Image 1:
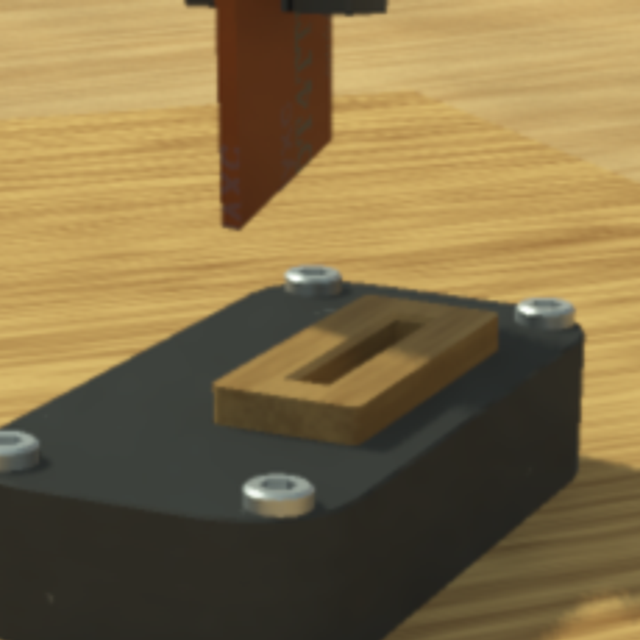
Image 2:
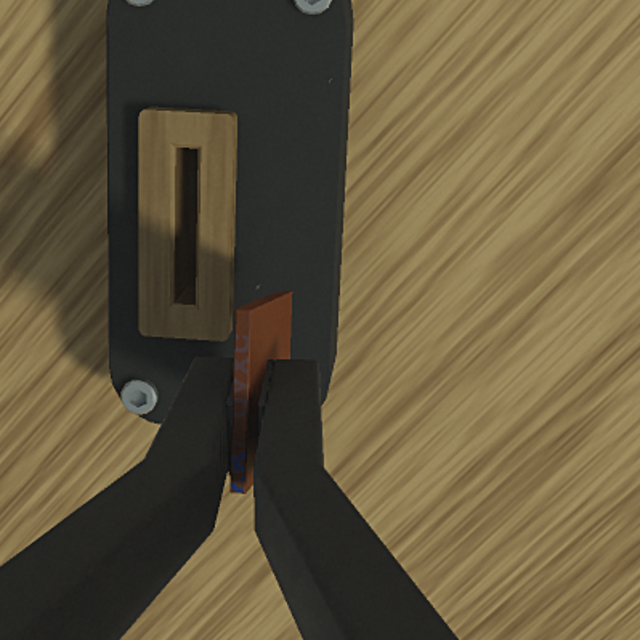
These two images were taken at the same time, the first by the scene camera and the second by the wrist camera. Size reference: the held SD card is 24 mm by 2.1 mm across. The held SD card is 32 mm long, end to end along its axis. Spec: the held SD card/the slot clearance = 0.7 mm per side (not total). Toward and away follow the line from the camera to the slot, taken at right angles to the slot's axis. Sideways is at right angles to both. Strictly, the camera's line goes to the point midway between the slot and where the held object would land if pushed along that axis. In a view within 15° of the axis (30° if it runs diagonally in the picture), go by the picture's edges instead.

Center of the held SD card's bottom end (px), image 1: x=278, y=183
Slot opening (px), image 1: x=362, y=347
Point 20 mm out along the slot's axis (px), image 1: x=365, y=136
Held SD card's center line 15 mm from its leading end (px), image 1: x=276, y=39
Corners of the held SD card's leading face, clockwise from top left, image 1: x=221, y=228, x=314, y=138, x=332, y=141, x=240, y=232
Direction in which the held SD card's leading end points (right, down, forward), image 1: [-0.04, 0.77, 0.63]
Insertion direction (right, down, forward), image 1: [-0.04, 0.88, 0.47]
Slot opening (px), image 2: x=185, y=228
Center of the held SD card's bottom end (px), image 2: x=283, y=368
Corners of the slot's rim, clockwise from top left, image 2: x=174, y=147, x=197, y=149, x=194, y=306, x=173, y=304
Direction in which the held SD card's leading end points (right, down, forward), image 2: [0.15, -0.11, 0.98]
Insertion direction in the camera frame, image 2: [0.09, -0.29, 0.95]
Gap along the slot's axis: 9.9 mm
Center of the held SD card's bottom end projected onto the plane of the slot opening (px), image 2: x=290, y=348
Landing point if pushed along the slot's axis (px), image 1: x=278, y=280
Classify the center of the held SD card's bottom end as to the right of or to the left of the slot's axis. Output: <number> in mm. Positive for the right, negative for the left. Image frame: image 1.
-8.4
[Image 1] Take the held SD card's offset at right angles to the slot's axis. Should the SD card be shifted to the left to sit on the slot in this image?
No
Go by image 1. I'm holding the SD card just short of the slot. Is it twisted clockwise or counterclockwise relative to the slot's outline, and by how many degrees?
Counterclockwise, 2 degrees.
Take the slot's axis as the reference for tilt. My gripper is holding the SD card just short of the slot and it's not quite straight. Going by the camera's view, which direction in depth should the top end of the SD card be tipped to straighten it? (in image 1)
Away from the camera
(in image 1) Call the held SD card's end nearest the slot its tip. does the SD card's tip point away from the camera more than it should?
yes
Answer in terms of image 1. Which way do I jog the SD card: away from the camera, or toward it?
toward
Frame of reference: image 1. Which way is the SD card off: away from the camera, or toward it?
away
